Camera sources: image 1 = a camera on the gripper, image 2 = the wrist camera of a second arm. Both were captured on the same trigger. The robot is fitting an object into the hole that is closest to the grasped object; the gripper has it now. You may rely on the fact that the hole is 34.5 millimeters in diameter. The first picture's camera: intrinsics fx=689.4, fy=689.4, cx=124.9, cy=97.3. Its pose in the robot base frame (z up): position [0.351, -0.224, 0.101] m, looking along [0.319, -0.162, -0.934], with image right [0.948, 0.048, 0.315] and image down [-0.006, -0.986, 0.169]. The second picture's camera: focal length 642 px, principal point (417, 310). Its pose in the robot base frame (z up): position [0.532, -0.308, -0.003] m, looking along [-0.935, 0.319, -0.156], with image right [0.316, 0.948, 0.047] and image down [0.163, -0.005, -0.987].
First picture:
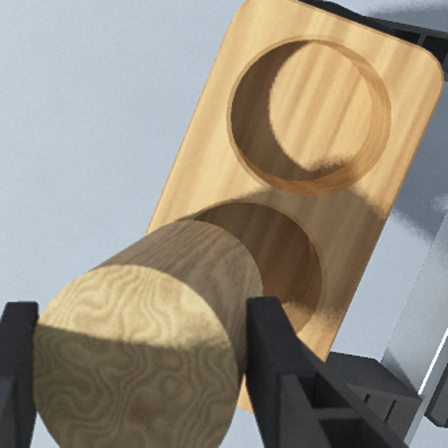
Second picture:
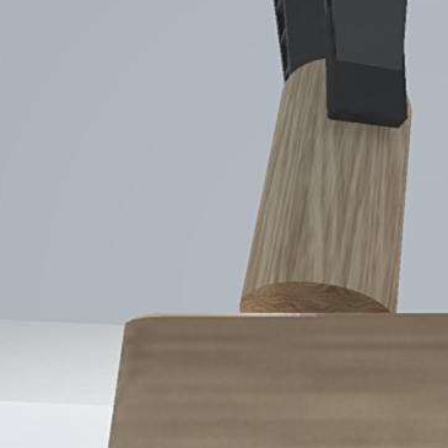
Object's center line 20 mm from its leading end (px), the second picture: (330, 232)
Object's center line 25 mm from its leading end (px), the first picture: (169, 320)
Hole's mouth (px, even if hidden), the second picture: (331, 351)
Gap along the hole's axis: 9 mm
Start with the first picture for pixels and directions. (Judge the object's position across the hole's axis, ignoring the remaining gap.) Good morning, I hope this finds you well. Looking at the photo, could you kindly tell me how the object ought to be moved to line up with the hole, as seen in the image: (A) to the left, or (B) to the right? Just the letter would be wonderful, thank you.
B
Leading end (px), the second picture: (318, 319)
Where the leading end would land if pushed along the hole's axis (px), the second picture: (316, 364)
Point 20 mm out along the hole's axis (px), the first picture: (248, 312)
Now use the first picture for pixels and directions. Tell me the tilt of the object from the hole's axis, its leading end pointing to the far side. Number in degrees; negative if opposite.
+7
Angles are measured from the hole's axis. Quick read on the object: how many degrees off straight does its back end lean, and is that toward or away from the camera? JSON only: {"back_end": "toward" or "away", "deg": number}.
{"back_end": "toward", "deg": 7}
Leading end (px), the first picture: (192, 290)
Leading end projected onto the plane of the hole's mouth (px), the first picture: (193, 277)
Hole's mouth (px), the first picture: (243, 279)
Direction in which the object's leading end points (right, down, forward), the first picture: [0.25, 0.05, 0.97]
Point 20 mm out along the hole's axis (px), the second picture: (335, 243)
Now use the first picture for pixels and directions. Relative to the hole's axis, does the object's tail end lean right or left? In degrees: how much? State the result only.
8 deg left
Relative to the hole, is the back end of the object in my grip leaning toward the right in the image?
No
